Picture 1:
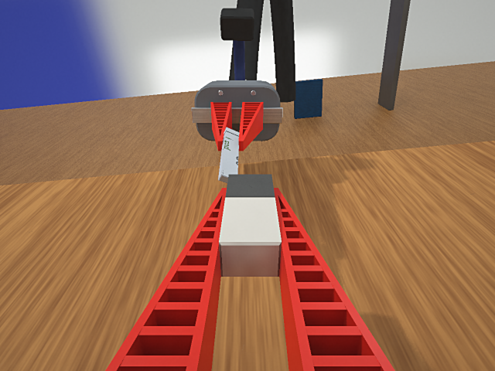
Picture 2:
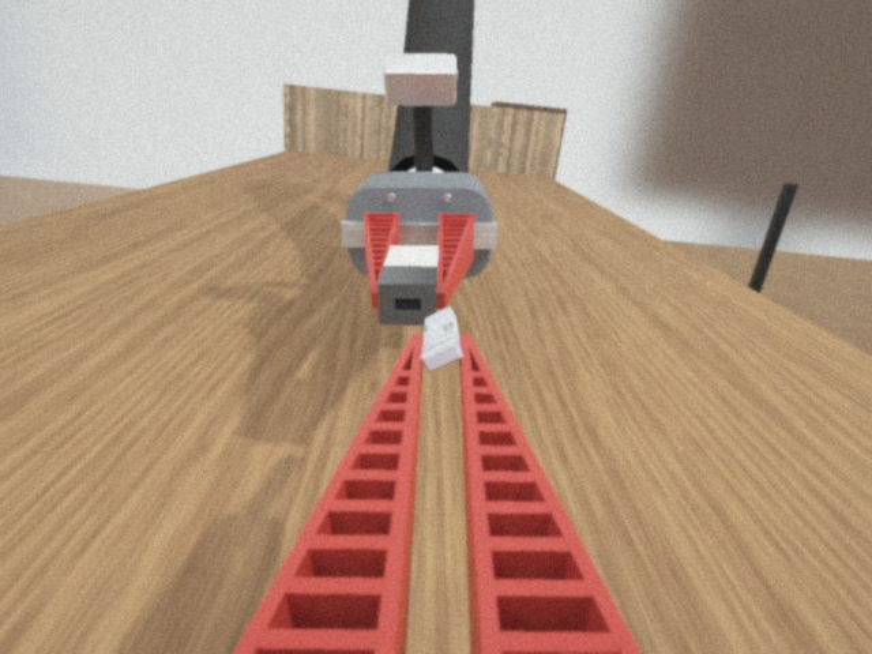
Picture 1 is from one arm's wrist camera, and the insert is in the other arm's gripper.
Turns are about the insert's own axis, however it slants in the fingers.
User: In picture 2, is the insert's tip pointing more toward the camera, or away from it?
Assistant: Away

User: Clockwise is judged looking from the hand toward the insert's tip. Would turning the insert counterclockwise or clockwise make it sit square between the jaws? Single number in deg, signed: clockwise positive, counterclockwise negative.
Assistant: 26.2

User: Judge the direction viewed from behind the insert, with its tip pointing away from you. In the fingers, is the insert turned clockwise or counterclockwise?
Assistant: Counterclockwise

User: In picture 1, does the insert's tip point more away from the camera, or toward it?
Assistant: Toward

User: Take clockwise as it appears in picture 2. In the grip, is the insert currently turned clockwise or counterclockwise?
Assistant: Counterclockwise

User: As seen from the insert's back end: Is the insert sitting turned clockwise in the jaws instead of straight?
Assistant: No
